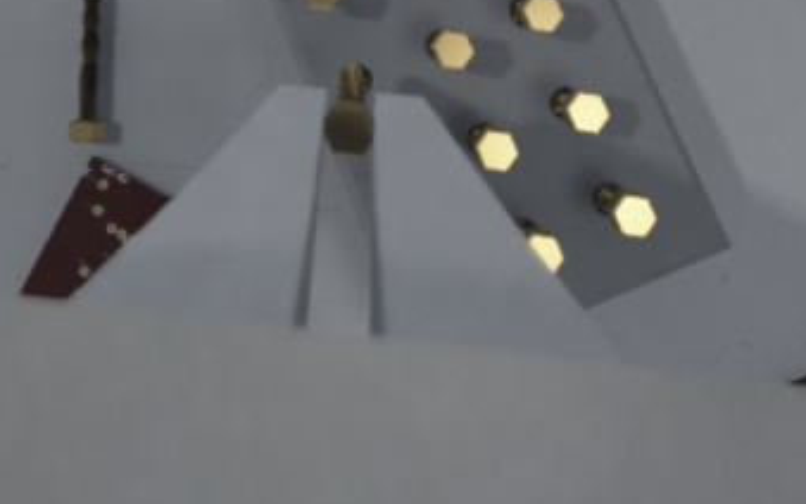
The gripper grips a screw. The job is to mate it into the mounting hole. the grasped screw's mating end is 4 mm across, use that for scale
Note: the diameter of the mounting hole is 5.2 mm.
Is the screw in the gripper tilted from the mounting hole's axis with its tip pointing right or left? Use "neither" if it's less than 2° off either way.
Right
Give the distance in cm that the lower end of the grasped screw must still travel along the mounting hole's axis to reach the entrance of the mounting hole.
Hard to tell when looking along the axis: roughly 0.80 to 2.60 cm. A side view would settle it.
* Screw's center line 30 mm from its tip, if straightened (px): (367, 97)
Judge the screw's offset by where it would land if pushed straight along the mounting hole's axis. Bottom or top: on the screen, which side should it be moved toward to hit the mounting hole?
bottom
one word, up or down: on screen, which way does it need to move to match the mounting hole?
down
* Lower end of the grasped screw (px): (352, 76)
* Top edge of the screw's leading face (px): (352, 64)
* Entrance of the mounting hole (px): (358, 81)
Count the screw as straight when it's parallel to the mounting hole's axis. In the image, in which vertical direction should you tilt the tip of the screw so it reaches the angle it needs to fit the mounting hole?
Down
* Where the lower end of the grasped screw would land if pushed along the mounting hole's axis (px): (347, 69)
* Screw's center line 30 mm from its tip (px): (349, 132)
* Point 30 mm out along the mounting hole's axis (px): (374, 100)
